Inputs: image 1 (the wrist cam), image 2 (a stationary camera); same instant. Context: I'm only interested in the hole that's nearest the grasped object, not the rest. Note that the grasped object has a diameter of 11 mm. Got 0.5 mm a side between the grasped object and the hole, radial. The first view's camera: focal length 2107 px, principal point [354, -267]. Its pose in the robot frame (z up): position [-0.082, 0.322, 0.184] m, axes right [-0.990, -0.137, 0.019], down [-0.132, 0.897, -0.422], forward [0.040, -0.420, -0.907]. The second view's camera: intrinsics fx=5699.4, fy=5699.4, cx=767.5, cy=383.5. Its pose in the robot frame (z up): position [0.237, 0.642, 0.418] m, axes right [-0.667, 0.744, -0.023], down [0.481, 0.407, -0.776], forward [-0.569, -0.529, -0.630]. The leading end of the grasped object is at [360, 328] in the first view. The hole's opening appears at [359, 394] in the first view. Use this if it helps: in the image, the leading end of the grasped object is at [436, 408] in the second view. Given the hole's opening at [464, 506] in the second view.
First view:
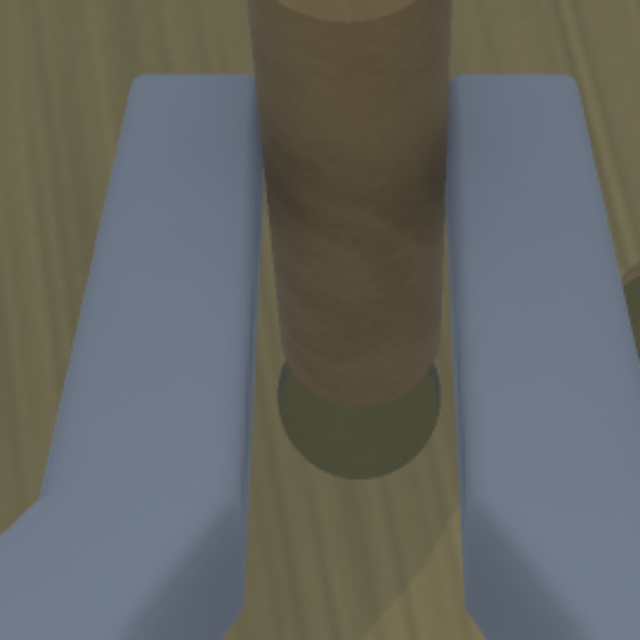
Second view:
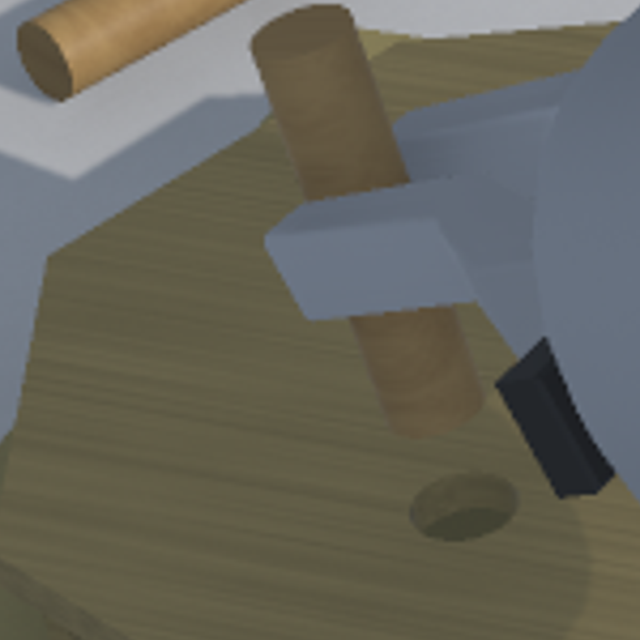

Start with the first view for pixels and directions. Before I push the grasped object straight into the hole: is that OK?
Not yet. Tilt the grasped object's back end 9.9° toward the bottom of the picture, pivoting on its leading end. Move the grasped object 1.4 mm toward the bottom of the picture. Then slide it straight in.
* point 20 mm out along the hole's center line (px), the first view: [359, 321]
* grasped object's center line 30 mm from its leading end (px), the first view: [353, 101]
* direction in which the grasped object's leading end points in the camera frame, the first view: [0.02, 0.65, 0.76]
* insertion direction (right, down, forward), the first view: [0.00, 0.51, 0.86]
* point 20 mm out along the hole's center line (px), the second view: [436, 357]
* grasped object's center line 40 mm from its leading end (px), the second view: [321, 89]
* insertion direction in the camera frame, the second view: [0.12, 0.80, 0.59]
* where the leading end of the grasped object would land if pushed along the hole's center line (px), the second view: [453, 502]
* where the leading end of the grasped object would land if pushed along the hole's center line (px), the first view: [360, 374]
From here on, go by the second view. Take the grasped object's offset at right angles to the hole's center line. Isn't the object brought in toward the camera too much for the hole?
No
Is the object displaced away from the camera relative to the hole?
Yes
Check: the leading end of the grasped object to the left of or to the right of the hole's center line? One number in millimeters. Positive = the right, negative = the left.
-1.0
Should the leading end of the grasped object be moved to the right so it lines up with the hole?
yes
